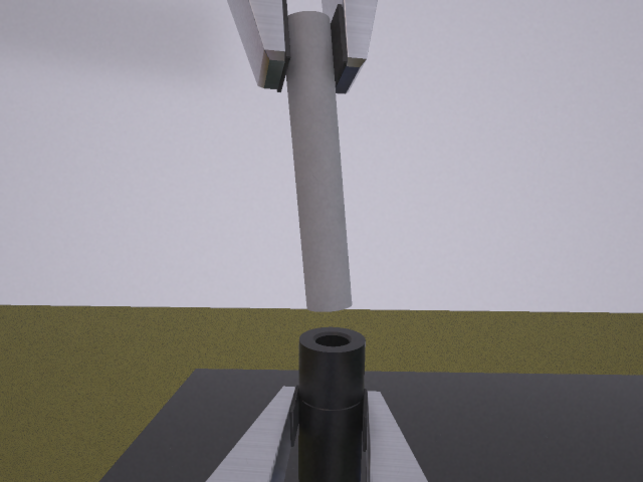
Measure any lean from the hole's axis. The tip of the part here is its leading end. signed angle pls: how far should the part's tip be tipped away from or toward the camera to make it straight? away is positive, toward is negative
+5°

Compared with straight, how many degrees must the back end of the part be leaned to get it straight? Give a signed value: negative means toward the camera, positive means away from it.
-5°

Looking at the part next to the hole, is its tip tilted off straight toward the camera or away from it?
Its tip is tilted off toward the camera.

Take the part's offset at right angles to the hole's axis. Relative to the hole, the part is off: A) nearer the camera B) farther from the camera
A

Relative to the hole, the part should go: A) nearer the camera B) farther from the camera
B

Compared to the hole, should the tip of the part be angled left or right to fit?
Left.

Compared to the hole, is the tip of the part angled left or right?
Right.

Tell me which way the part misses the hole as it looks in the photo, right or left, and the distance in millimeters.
Left, 1.0 millimeters

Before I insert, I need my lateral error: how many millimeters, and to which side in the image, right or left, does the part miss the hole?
1.0 mm, left
